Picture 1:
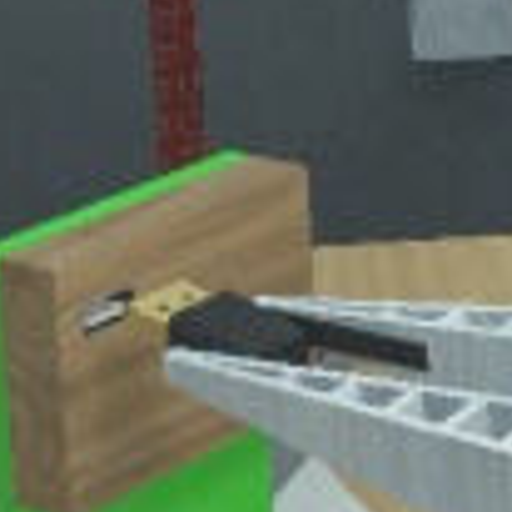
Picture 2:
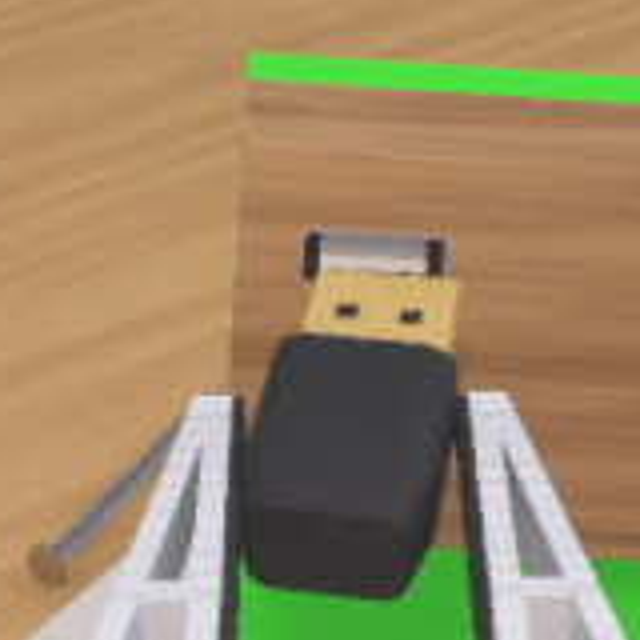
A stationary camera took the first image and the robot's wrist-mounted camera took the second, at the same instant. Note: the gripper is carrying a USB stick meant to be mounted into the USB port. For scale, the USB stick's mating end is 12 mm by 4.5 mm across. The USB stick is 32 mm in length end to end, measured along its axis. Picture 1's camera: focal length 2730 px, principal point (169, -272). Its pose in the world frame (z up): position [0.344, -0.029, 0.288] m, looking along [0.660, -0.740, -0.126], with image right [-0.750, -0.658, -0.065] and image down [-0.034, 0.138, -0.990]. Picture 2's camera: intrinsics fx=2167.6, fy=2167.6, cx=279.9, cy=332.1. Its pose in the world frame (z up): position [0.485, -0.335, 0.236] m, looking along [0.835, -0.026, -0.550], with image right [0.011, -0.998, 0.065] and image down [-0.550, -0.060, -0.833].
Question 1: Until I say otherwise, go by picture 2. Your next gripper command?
Tilt the USB stick's rear end 11° to the right and 5° toward the viewer, pivoting on its leading end. Turn it 5° clockwise, as seen from its rear end. Move the USB stick 1 mm to the left and 3 mm away from the viewer. Then guide it straight in.
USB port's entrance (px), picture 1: (108, 311)
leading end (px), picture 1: (154, 303)
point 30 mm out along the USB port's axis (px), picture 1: (245, 343)
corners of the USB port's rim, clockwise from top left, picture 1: (81, 307), (132, 285), (134, 314), (83, 337)
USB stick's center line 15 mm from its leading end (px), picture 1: (212, 334)
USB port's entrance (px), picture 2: (374, 260)
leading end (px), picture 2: (389, 293)
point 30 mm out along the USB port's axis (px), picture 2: (383, 461)
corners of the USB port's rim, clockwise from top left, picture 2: (305, 231), (447, 240), (441, 289), (301, 280)
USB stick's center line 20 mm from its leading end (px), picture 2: (350, 449)
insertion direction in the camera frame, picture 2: [0.01, -0.55, 0.84]
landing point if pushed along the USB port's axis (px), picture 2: (386, 233)
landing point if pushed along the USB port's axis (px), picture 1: (110, 293)
